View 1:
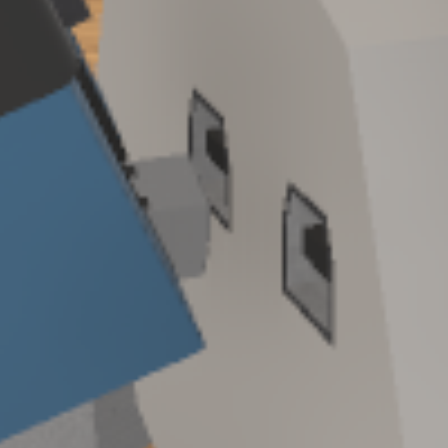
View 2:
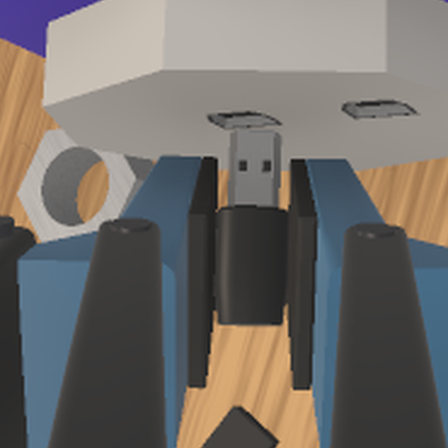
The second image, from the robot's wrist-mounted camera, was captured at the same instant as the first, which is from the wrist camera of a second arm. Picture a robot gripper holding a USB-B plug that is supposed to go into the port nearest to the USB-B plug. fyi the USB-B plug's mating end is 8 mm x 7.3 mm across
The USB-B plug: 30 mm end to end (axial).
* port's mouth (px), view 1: [209, 156]
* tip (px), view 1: [195, 208]
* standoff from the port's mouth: 1 mm

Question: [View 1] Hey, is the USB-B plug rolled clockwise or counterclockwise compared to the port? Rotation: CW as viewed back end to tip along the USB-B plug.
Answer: clockwise
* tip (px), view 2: [255, 134]
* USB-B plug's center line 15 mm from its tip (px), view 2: [252, 229]
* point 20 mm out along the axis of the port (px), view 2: [238, 249]

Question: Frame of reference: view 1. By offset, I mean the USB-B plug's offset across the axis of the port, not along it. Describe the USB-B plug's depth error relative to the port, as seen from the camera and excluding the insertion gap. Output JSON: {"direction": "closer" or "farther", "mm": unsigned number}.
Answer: {"direction": "farther", "mm": 1}

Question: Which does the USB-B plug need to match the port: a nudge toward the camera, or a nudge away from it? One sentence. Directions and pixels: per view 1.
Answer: It needs a nudge toward the camera.

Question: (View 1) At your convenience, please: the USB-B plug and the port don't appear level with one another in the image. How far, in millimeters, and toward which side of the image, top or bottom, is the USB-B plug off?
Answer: Toward the bottom, 4 mm

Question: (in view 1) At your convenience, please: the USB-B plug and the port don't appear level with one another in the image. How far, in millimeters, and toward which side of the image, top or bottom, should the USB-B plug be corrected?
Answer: Toward the top, 4 mm
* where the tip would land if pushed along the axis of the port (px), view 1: [212, 206]
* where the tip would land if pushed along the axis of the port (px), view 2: [256, 125]

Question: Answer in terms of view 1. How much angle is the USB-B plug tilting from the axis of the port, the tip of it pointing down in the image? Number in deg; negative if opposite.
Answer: 0
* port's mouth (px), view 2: [241, 119]
